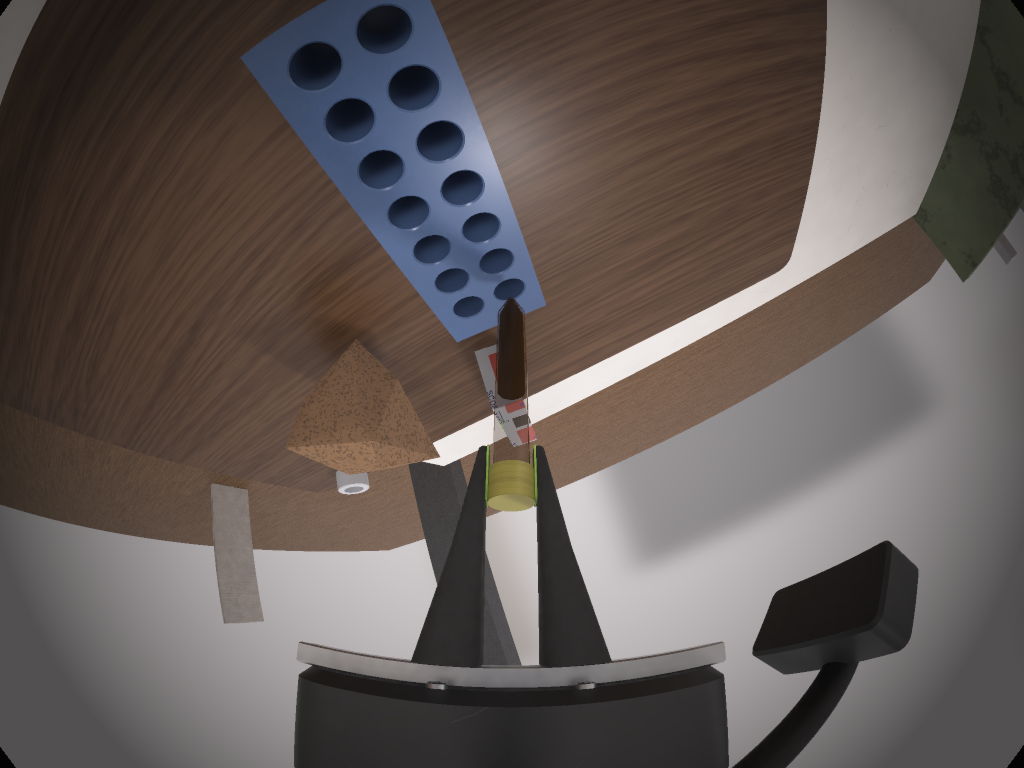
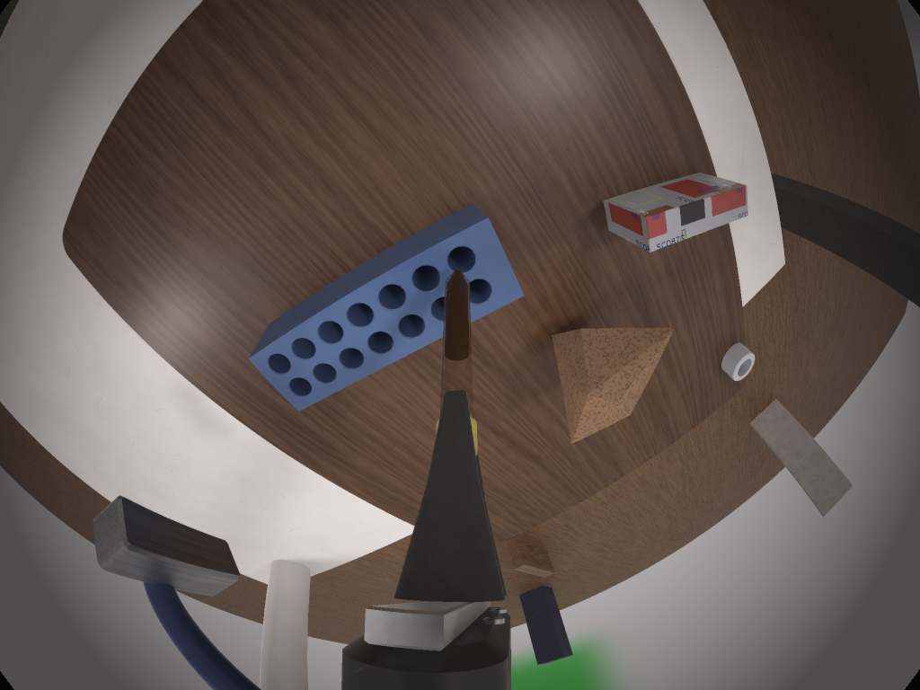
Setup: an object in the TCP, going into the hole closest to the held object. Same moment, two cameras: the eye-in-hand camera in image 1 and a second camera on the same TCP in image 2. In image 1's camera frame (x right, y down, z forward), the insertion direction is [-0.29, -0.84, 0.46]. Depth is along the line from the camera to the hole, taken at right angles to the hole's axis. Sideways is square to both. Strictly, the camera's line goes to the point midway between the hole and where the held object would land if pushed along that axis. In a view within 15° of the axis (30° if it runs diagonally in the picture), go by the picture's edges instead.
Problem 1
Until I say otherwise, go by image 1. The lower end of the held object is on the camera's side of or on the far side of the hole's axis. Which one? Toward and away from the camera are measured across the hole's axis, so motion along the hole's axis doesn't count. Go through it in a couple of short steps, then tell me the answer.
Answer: Image 1: tip at (511, 299), hole at (509, 290)
Image 2: tip at (457, 270), hole at (461, 260)
Let g be the gap along the axis, d the offset away from image 1's camera, and s the offset to the right in image 1
s ≈ -0.8 mm
In image 1 it looks 4.0 mm out along the axis: 0.77 g + 0.64 d = 4.0
In image 2 it looks -4.2 mm across the axis (right is positive): 1.0 d = -4.2
Solving: g = 8.7 mm, d = -4.2 mm
Answer: Camera's side

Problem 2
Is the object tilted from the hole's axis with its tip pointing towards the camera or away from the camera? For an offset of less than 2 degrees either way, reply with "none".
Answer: Away

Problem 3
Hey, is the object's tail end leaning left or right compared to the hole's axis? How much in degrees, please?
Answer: 13 degrees left

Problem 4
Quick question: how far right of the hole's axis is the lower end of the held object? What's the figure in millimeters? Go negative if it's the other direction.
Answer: -0.8
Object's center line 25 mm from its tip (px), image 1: (511, 339)
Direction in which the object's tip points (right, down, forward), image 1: [0.00, -0.77, 0.64]
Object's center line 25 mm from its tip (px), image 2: (457, 306)
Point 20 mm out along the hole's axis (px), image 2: (468, 273)
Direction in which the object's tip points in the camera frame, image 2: [0.00, -0.77, 0.64]
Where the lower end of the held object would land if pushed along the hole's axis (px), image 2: (455, 265)
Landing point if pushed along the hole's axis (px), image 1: (505, 285)

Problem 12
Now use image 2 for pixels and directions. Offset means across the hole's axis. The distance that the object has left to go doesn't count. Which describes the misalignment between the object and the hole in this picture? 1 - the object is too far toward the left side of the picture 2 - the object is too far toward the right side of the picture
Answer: 1

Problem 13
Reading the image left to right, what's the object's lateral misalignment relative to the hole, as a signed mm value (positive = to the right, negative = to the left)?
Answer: -4.1 mm

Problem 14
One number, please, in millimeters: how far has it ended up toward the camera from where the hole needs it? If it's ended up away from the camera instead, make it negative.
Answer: -1.0 mm

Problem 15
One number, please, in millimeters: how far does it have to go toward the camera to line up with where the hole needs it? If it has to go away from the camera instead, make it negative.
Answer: +1.0 mm
